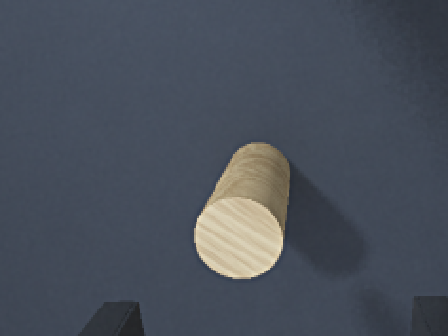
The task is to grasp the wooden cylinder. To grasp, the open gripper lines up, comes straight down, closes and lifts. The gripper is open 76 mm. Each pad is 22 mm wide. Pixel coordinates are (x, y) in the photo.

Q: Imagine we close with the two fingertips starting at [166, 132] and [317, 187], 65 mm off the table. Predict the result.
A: A finger catches its edge, and pushes it aside.
